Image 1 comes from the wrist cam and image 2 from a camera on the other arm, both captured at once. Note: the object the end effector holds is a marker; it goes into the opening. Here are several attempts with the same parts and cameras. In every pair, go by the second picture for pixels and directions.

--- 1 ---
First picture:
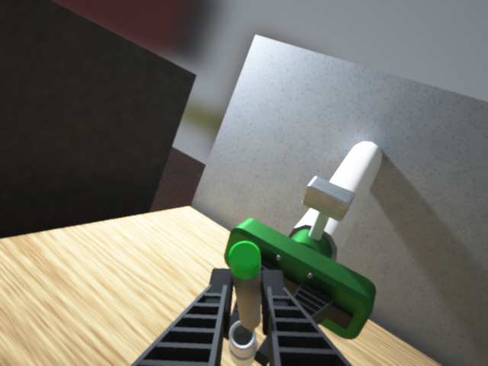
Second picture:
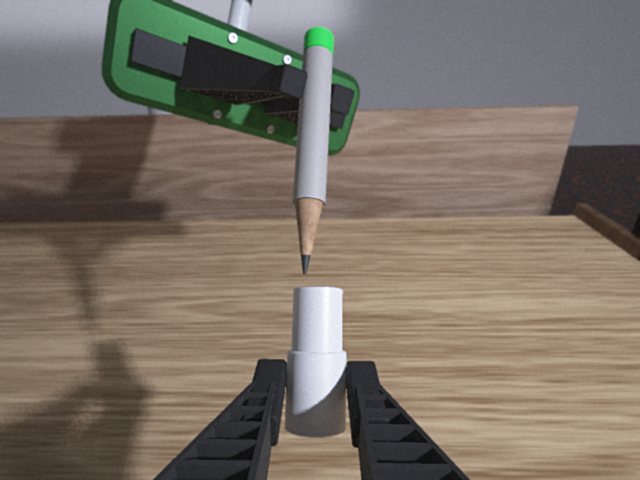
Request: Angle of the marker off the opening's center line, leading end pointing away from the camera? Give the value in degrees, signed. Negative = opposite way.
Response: -1.3

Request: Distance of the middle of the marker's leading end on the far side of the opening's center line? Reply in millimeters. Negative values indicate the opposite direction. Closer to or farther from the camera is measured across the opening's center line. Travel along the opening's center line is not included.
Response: -3

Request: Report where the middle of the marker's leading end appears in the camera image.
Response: [304, 273]

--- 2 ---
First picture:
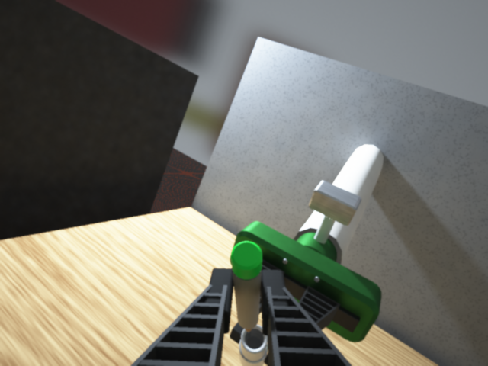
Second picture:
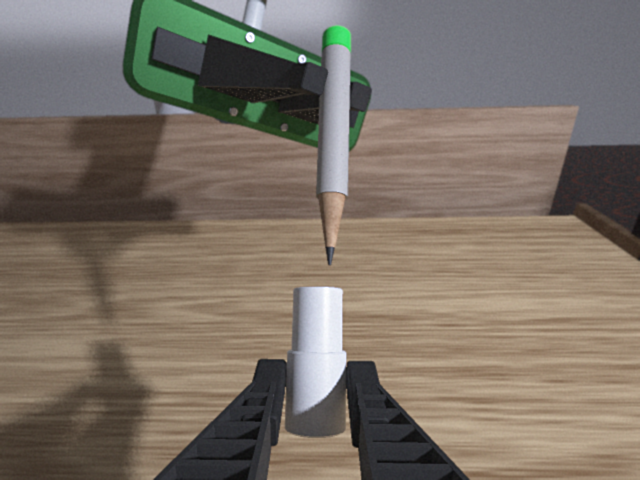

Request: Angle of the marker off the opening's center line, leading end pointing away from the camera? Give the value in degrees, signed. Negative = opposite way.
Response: -0.8

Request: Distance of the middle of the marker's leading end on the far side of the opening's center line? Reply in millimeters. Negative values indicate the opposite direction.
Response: 1

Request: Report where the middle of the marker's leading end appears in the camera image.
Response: [329, 265]

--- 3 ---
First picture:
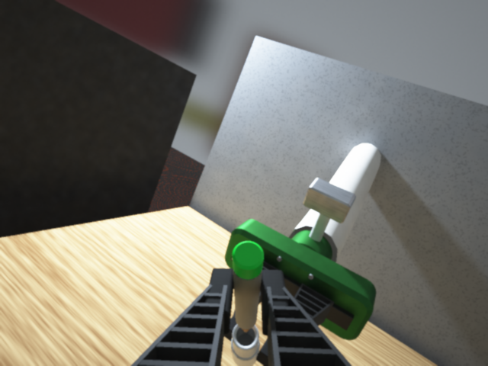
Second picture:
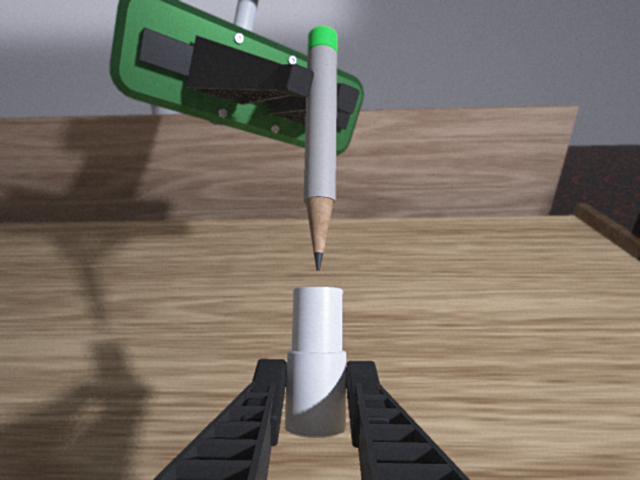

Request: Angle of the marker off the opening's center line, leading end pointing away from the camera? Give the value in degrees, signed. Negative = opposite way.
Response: 0.0

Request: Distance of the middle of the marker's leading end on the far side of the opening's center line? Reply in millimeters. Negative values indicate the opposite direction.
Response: 0

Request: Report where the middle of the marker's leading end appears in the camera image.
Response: [318, 270]

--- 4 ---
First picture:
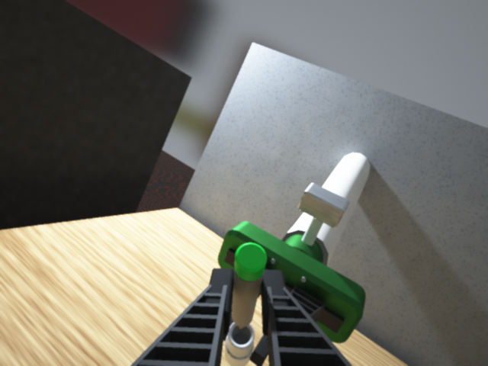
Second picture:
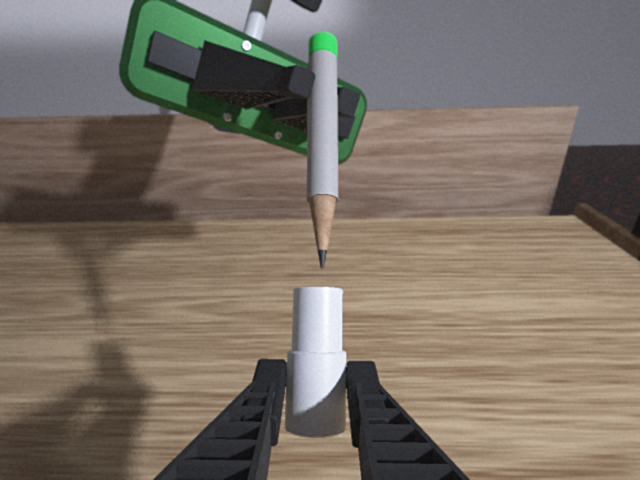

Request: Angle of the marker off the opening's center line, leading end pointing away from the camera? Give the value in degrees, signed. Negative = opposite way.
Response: -2.9

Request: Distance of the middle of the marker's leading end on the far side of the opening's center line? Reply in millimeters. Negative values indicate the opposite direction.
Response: 0

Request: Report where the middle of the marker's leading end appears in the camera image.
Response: [322, 268]
